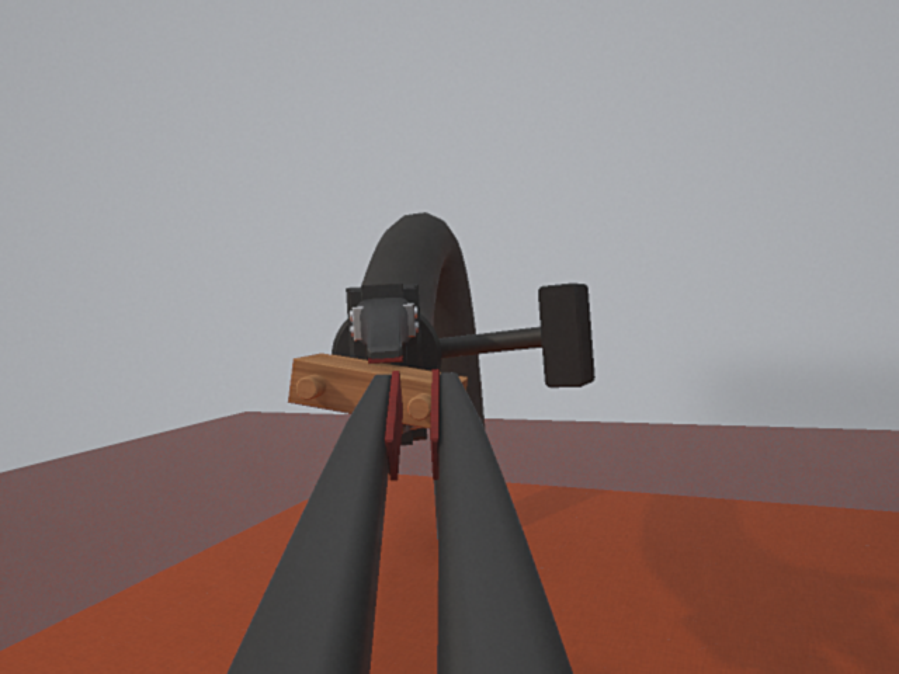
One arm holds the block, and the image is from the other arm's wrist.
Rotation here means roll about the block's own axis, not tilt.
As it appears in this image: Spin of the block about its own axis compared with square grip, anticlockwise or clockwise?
clockwise

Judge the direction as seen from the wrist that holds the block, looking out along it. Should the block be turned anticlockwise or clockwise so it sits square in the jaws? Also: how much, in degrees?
clockwise, 12 degrees

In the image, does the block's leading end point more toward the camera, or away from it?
toward

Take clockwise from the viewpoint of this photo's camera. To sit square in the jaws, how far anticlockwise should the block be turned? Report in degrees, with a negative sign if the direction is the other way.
12
